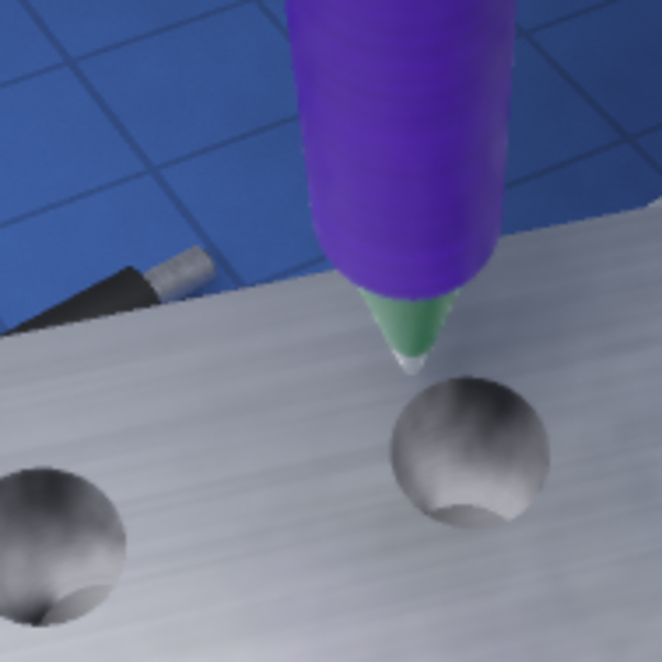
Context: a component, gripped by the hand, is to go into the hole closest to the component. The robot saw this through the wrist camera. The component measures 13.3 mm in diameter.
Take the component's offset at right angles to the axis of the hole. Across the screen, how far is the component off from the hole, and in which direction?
5.1 mm to the left
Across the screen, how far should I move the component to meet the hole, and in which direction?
5.1 mm to the right
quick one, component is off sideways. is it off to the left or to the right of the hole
to the left
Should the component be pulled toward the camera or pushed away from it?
pulled
